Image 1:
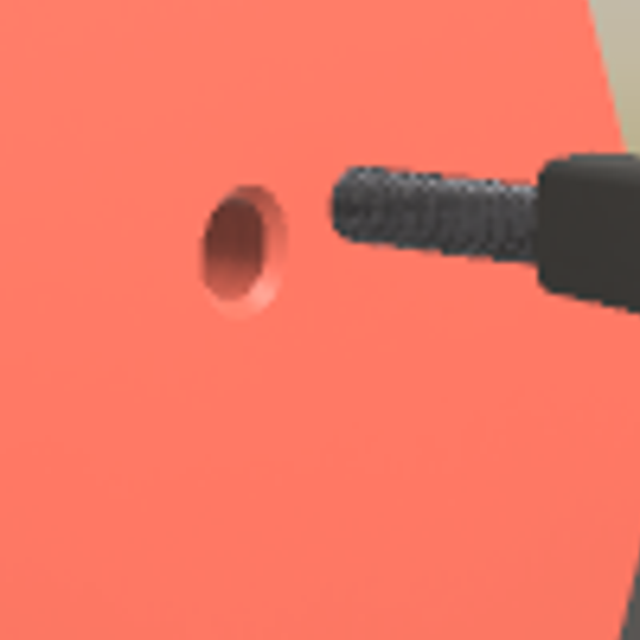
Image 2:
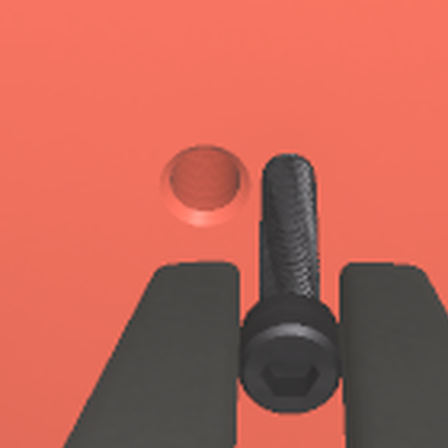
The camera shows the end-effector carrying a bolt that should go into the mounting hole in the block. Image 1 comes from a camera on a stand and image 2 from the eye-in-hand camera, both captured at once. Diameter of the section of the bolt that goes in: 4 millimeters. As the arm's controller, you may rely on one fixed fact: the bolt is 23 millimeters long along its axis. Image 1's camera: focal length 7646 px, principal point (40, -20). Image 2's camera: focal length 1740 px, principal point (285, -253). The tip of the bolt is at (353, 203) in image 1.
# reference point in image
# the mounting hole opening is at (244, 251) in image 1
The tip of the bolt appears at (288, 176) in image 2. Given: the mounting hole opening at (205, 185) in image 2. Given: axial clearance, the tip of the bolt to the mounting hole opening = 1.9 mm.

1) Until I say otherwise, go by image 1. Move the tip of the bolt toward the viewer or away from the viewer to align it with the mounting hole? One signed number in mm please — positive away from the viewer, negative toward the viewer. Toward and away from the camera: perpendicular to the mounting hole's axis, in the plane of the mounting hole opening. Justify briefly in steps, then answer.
Image 1: tip at (353, 203), mounting hole at (244, 251)
Image 2: tip at (288, 176), mounting hole at (205, 185)
Let g be the gap along the axis, d the offset away from image 1's camera, and s the offset downward in image 1
s ≈ -3.1 mm
In image 1 it looks 5.0 mm out along the axis: 0.77 g + 0.64 d = 5.0
In image 2 it looks 6.0 mm across the axis (right is positive): 0.99 d - 0.16 s = 6.0
Solving: g = 1.9 mm, d = 5.6 mm
Answer: -5.6
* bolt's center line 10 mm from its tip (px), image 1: (509, 222)
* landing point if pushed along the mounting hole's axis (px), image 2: (287, 162)
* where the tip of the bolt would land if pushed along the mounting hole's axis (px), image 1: (323, 199)
